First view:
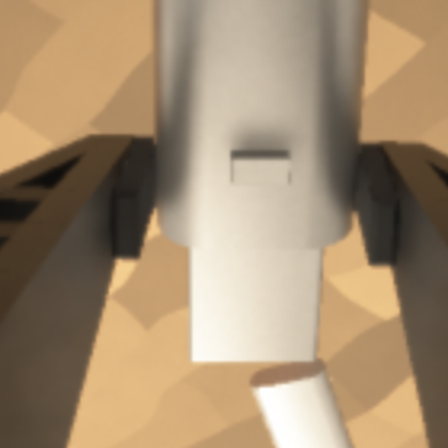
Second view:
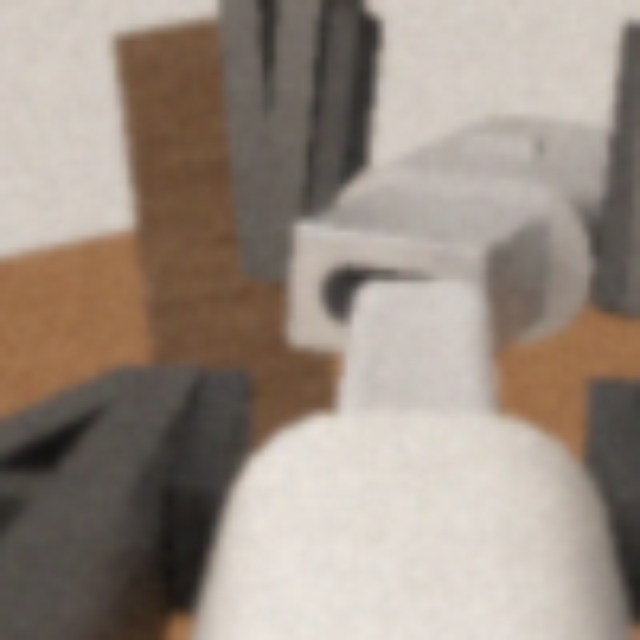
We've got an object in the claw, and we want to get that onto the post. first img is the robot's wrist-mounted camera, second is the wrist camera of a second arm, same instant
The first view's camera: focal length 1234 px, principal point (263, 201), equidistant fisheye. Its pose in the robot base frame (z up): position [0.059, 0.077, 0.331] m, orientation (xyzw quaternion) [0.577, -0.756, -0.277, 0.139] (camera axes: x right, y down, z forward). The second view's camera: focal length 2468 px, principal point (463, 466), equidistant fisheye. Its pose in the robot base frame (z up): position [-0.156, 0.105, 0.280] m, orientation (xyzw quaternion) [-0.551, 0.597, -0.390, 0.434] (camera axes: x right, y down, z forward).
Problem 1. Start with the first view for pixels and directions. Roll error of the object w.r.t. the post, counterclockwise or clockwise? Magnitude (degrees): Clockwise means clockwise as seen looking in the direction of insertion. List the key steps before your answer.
Across its leading end, its midline runs from (189, 338) to (314, 338)
Matched to the post, that would run from (189, 337) to (314, 340)
So it's rolled about 3° counterclockwise
=> 3 deg counterclockwise
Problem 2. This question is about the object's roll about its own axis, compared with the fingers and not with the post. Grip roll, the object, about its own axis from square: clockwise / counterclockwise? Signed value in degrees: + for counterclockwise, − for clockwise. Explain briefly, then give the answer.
Across its leading end, its midline runs from (189, 338) to (314, 338)
Square in the fingers, that would run from (189, 337) to (314, 340)
So it's rolled about 3° counterclockwise
=> 3
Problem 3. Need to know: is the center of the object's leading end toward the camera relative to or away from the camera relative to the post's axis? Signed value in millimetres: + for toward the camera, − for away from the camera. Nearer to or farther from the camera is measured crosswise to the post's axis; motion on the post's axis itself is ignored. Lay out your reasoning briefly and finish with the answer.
The first view: leading end at (251, 338), post at (287, 373)
The second view: leading end at (384, 300), post at (421, 309)
Let g be the gap along the axis, d the offset away from the first view's camera, and s the offset to the right in the first view
s ≈ -2.0 mm
In the first view it looks 4.3 mm out along the axis: 0.8 g + 0.6 d + 0.01 s = 4.3
In the second view it looks 0.5 mm out along the axis: 0.21 g - 0.95 d - 0.22 s = 0.5
Solving: g = 4.7 mm, d = 1.0 mm
=> -1.0
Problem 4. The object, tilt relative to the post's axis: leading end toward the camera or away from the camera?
Away
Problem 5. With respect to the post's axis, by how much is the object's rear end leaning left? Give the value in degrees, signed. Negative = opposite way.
-18
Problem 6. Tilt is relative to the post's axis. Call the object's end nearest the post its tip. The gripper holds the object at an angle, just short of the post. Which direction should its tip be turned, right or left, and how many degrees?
Right, 18 degrees
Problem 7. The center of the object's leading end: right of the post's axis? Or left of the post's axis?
Left
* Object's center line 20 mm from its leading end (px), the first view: (256, 160)
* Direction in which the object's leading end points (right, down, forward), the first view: [-0.03, 0.84, 0.53]
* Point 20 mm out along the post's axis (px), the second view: (423, 245)
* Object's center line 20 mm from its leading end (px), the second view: (484, 236)
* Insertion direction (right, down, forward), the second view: [0.01, 0.27, -0.96]
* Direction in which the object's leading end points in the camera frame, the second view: [-0.30, 0.27, -0.91]
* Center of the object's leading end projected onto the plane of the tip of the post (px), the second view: (383, 316)
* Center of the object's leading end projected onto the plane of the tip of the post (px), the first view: (265, 374)
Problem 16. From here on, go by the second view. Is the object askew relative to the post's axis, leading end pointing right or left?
Left
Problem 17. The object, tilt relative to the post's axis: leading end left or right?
Left
